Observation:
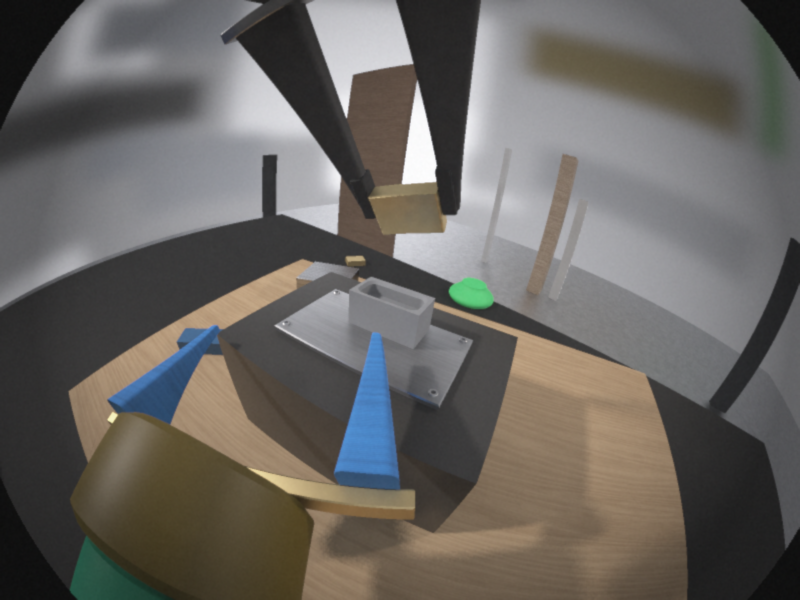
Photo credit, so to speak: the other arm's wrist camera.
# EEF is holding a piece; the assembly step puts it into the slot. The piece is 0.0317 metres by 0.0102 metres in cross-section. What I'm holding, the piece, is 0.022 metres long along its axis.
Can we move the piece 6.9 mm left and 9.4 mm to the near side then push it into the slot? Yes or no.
No. That move goes the wrong way. Tilt the piece's top 19° right and 25° to the far side, pivoting on its leading end. Roll it 11° clockwise, as seen from its top. Move the piece 6.9 mm left and 9.4 mm to the far side. Then slide it straight in.
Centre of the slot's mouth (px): [392, 294]
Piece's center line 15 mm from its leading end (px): [407, 202]
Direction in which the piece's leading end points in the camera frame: [0.22, 0.58, 0.79]
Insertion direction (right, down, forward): [-0.13, 0.86, 0.49]
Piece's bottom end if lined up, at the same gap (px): [401, 221]
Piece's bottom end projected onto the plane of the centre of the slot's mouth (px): [403, 303]
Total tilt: 31°
